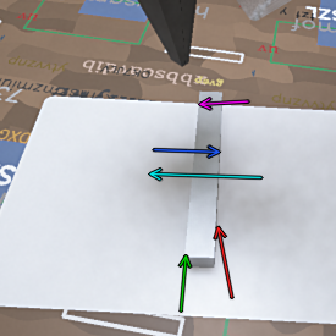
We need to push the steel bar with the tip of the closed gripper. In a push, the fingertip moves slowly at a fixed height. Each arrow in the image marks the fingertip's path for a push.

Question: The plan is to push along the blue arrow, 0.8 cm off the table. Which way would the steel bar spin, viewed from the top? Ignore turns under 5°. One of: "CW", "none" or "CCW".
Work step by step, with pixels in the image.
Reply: The push goes from (154, 149) to (218, 151).
In the image, it goes mostly right.
The center of mass is at (206, 170).
The push's line passes above the center of mass.
Pushing right, above the center of mass, turns it clockwise.
Answer: CW
